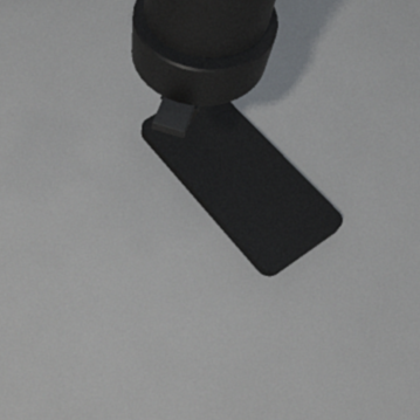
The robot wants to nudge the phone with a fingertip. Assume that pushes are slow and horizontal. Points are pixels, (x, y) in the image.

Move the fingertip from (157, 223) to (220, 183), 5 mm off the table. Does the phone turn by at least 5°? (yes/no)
no
